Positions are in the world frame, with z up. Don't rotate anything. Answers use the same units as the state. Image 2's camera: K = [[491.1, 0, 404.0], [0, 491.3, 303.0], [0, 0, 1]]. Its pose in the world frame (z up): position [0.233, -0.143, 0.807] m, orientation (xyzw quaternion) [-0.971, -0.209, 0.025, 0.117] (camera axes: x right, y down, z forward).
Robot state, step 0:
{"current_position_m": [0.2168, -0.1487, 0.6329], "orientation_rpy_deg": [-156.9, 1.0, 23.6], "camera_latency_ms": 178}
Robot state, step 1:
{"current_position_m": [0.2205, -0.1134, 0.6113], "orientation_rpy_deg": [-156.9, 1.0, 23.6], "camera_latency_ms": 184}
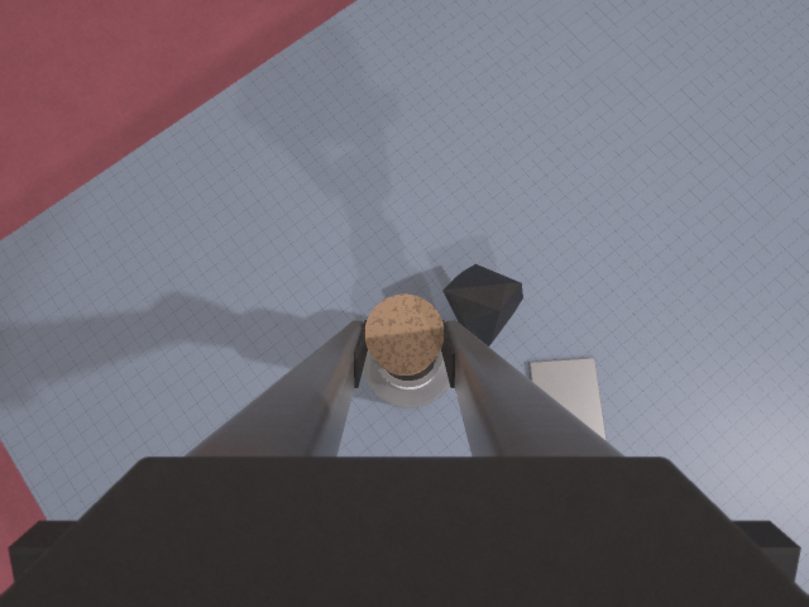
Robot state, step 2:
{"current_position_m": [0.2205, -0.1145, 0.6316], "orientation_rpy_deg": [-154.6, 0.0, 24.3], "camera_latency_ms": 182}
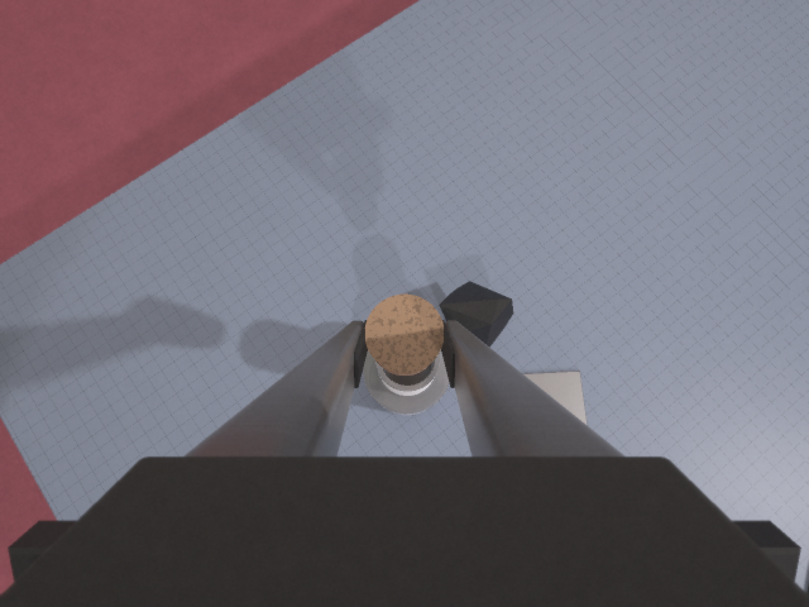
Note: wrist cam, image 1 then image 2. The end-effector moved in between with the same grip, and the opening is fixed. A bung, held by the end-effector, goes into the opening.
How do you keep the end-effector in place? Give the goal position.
[0.2205, -0.1145, 0.6316]

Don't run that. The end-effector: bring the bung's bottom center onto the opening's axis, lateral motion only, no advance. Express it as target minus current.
[0.0011, 0.0011, 0.0000]

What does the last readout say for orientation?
[-154.6, 0.0, 24.3]

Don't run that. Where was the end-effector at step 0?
[0.2168, -0.1487, 0.6329]
